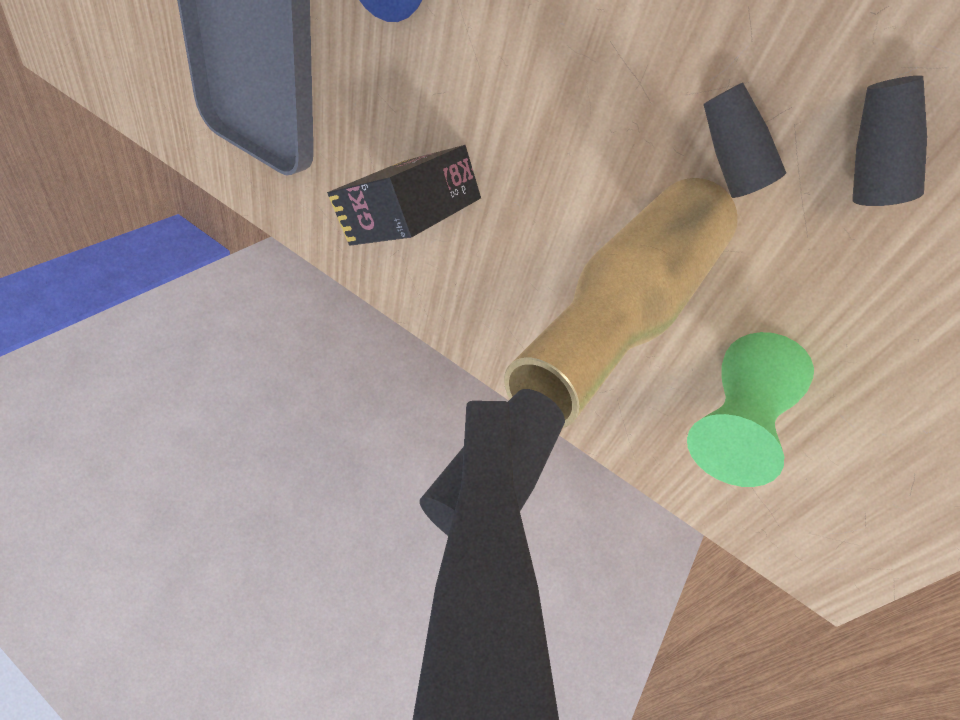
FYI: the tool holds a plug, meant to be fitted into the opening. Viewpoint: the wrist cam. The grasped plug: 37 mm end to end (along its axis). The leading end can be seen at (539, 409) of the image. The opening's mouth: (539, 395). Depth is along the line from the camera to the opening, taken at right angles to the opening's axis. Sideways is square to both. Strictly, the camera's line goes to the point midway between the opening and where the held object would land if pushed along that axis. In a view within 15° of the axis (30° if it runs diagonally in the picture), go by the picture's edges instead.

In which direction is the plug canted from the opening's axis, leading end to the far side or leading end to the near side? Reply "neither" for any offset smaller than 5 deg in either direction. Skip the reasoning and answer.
Near side
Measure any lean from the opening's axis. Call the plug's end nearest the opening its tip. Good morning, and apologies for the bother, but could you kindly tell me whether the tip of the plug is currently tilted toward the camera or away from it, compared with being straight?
Toward
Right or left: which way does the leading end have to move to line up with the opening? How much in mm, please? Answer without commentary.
Left, 2.6 mm
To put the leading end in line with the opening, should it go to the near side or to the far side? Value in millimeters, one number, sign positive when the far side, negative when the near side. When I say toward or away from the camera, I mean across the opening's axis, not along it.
5.7
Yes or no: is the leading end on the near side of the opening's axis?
Yes
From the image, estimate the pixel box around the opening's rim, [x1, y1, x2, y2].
[509, 364, 572, 424]
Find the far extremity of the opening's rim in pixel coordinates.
(524, 412)
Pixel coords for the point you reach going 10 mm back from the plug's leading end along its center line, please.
(519, 437)
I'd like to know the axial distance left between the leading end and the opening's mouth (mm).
8.9 mm
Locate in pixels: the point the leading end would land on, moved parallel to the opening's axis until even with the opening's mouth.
(555, 390)
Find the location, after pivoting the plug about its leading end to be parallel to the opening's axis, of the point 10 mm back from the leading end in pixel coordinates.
(520, 432)
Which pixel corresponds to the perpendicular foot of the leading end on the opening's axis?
(523, 413)
